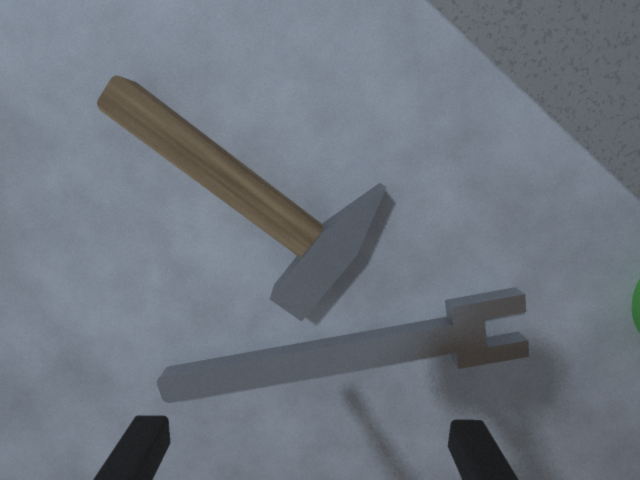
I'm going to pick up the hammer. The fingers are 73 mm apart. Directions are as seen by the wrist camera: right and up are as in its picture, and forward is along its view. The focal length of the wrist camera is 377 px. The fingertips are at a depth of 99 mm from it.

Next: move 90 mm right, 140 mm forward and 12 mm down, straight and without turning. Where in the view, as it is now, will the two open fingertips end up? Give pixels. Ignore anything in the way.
(399, 337) and (514, 339)

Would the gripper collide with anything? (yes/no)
no
